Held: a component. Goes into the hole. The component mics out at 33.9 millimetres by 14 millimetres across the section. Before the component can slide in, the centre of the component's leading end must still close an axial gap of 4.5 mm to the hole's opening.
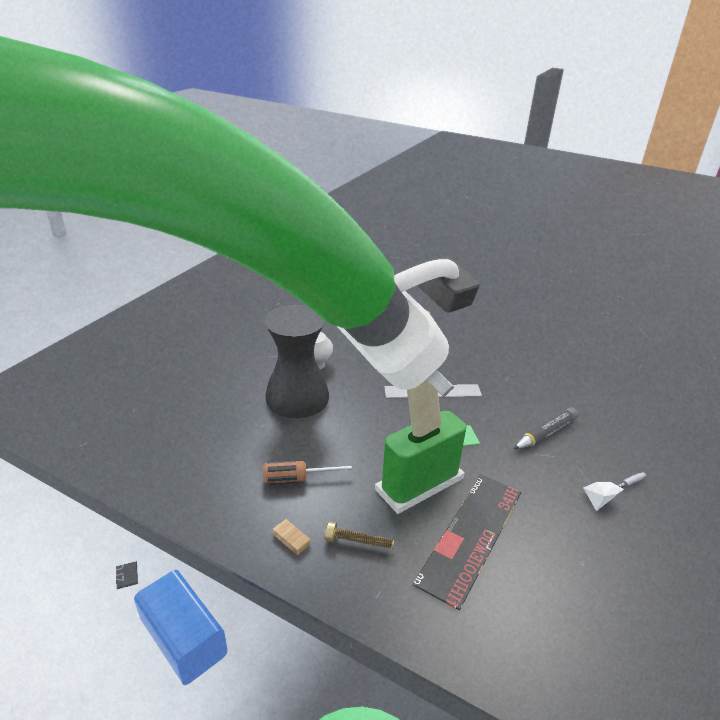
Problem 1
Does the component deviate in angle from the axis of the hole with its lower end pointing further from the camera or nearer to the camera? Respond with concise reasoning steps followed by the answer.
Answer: If it were straight, the component would be seen about 49° from end-on
It's seen about 57° from end-on
Its upper end leans 57 - 49 = 8° further from the camera, so its lower end points nearer to the camera
Final answer: Nearer
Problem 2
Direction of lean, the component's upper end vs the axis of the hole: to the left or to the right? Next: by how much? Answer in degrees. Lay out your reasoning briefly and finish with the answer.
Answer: Lower end at [427, 428]
50 mm back along its center line: [421, 384]
If it were straight, that would be at [432, 389]
The difference has a component of 11.0 px to the left
At about 1.05 px/mm, that's 11.0 / 1.05 = 10.5 mm
Its upper end leans asin(10.5 / 50) = 12° that way, so its lower end points to the right
Final answer: Left, 12 degrees
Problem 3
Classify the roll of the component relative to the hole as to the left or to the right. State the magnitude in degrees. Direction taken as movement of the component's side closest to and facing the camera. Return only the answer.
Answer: Right, 2 degrees
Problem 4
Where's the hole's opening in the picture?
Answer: [424, 433]
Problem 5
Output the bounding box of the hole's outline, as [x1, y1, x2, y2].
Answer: [407, 424, 440, 443]
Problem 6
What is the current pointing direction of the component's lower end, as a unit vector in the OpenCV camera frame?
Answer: [0.15, 0.89, 0.43]
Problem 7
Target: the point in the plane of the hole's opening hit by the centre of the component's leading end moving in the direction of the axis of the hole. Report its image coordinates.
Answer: [426, 431]
